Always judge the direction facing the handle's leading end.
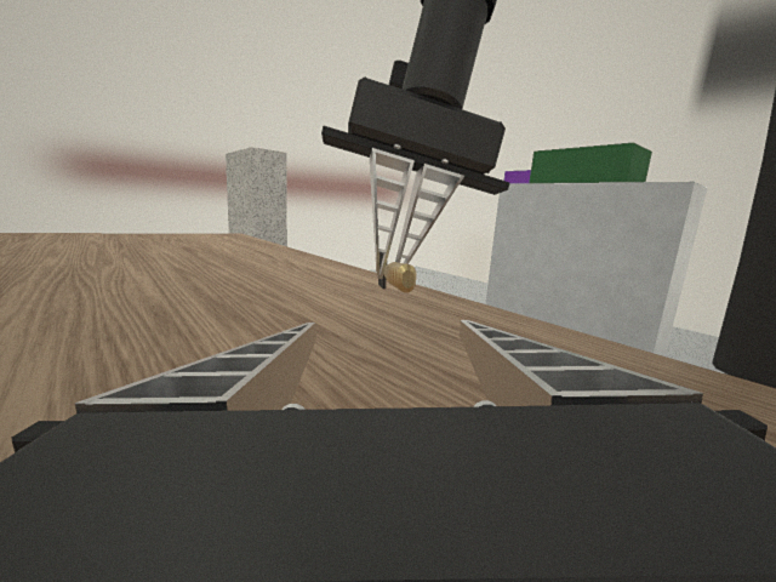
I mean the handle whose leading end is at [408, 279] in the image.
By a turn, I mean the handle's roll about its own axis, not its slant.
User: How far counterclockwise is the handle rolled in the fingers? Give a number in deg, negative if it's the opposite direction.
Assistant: +11.9

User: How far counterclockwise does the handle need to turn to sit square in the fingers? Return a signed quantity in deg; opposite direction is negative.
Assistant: -11.9
